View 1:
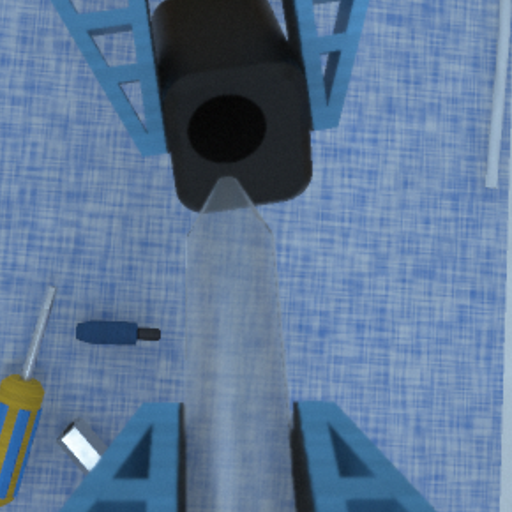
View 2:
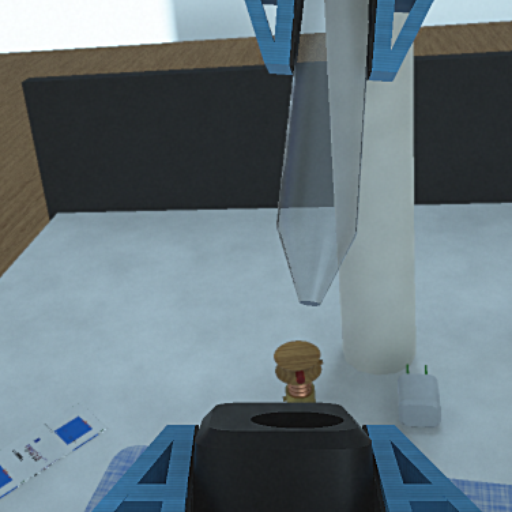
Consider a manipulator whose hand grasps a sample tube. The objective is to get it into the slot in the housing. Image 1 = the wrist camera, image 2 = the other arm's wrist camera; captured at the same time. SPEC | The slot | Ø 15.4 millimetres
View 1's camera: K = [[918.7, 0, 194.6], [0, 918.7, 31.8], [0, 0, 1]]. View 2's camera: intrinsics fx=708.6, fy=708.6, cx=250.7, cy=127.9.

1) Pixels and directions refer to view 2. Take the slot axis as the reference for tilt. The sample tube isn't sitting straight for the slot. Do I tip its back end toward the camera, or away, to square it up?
Toward

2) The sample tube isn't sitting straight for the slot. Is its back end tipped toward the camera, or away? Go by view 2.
Away

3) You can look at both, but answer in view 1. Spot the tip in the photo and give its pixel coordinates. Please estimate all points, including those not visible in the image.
(227, 183)

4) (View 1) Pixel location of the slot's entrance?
(227, 129)

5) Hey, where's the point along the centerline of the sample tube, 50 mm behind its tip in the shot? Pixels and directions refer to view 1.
(239, 467)

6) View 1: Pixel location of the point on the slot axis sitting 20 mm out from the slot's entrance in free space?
(242, 187)

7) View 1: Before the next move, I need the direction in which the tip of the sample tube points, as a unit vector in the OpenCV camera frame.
[0.00, -0.61, 0.79]

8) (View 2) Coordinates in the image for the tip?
(309, 303)

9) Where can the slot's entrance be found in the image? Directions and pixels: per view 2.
(296, 419)

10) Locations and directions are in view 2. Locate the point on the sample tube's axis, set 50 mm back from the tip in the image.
(331, 55)

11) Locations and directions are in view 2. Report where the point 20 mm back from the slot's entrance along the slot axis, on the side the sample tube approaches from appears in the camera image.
(295, 295)

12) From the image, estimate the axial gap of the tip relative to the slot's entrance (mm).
18.6 mm

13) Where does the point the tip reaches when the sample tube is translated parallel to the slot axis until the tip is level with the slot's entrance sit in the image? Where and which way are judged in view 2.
(311, 419)

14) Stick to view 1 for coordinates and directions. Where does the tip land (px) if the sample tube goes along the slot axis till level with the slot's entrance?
(214, 129)

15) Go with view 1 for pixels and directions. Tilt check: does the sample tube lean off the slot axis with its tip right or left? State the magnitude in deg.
right, 9°

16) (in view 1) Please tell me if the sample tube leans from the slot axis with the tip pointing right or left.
right
